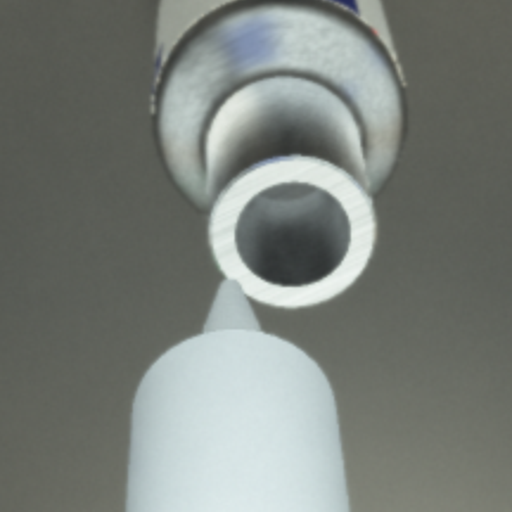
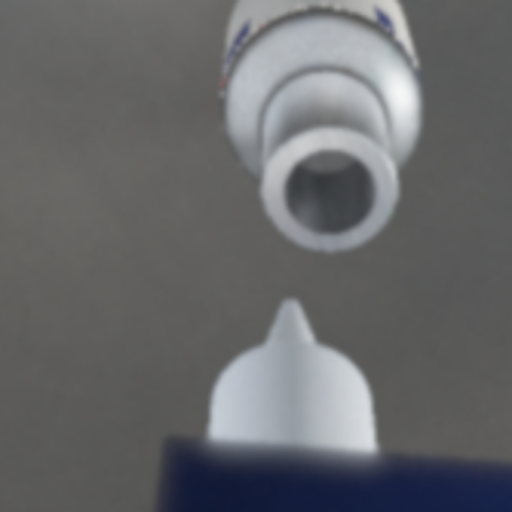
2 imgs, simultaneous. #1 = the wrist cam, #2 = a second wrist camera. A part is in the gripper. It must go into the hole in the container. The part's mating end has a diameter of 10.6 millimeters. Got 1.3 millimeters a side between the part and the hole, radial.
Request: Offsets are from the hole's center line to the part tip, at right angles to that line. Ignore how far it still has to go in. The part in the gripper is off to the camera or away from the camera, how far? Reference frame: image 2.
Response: Away from the camera, 6.3 mm.
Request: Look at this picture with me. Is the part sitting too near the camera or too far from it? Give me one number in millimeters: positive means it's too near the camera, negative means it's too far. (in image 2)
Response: -6.3 mm
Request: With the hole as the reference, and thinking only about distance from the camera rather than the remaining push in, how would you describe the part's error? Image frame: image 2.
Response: Further from the camera than the target
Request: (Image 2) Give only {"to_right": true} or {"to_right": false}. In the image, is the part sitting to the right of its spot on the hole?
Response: {"to_right": false}
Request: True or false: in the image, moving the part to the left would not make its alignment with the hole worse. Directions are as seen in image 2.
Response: False
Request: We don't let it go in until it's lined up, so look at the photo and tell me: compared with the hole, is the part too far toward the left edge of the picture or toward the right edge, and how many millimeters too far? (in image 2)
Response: Toward the left edge, 6.0 mm
